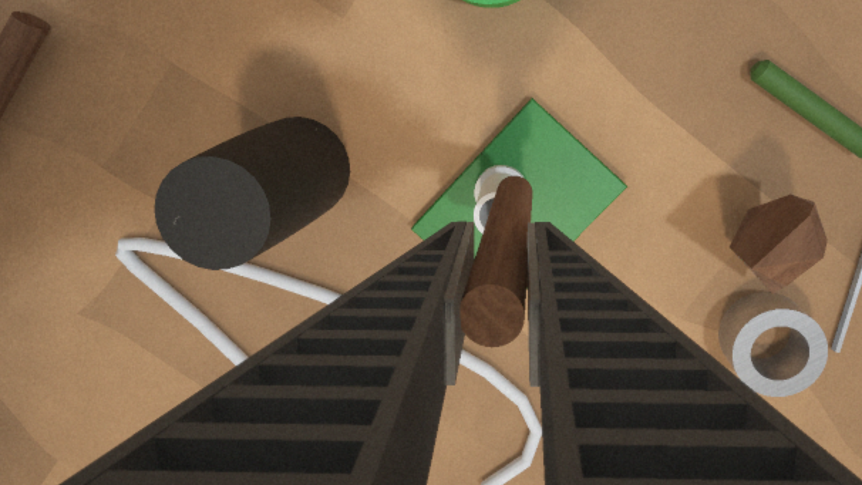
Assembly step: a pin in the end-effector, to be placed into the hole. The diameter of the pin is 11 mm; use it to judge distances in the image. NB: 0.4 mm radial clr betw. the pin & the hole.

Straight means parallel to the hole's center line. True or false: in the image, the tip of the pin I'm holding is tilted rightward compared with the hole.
True
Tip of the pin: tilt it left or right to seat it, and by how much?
Left by 2°
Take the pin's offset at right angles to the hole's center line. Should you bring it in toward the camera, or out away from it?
Out away from it
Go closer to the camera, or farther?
Farther.
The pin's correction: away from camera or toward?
Away from the camera.
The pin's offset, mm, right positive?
4.4 mm
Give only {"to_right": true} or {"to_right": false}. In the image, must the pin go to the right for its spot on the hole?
{"to_right": false}
